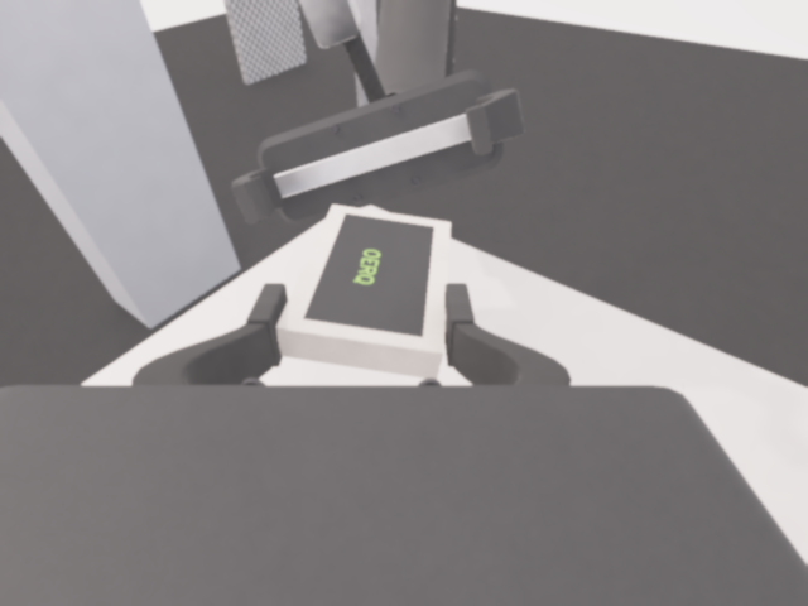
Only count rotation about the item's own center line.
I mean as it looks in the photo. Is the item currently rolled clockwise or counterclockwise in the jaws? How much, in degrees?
clockwise, 6°
